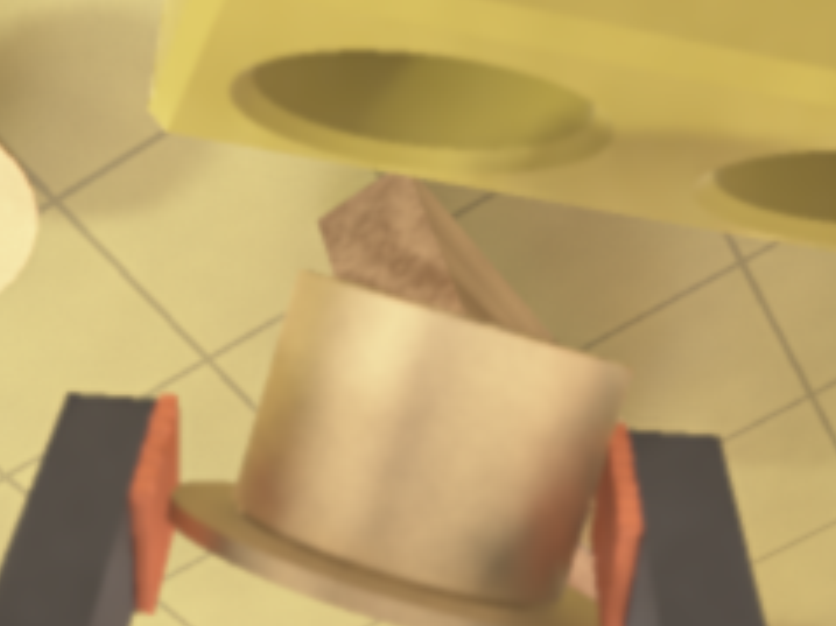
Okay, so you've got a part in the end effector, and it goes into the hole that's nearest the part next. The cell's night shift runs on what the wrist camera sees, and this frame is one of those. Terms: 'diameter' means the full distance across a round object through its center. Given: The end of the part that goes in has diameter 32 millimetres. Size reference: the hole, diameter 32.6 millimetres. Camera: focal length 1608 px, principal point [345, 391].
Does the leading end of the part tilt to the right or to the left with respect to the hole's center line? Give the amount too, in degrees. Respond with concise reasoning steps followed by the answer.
Leading end at [465, 317]
20 mm back along its center line: [403, 523]
If it were straight, that would be at [440, 534]
The difference has a component of 38.1 px to the left
At about 10.91 px/mm, that's 38.1 / 10.91 = 3.5 mm
Its tail end leans asin(3.5 / 20) = 10° that way, so its leading end points to the right
Final answer: 10 degrees right
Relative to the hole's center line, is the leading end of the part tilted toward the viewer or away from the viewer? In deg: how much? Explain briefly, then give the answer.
If it were straight, the part would be seen about 80° from end-on
It's seen about 91° from end-on
Its tail end leans 91 - 80 = 11° away from the viewer, so its leading end points toward the viewer
Final answer: 11 degrees toward
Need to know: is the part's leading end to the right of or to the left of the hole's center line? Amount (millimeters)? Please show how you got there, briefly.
Leading end at [465, 317], hole at [420, 118]
Gap along the axis ≈ 18.7 mm
Pushed straight in, it lands at [487, 122]
Its miss has a component of 67.7 px to the right
Scale that way ≈ 10.66 px/mm
Offset = 67.7 / 10.66 = 6.4 mm
Final answer: 6.4 mm right
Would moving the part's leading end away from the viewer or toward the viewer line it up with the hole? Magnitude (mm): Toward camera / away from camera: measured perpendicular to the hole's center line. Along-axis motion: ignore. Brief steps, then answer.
Leading end at [465, 317], hole at [420, 118]
Gap along the axis ≈ 18.7 mm
Pushed straight in, it lands at [487, 122]
Its miss has a component of 3.2 px toward the viewer
Scale that way ≈ 3.19 px/mm
Offset = 3.2 / 3.19 = 1.0 mm
Final answer: 1.0 mm away
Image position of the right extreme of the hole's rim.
[592, 136]
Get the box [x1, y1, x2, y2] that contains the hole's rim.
[249, 57, 593, 168]
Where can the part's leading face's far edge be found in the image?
[467, 316]
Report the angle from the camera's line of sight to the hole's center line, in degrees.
73
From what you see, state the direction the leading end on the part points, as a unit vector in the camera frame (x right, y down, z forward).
[0.28, -0.96, -0.08]
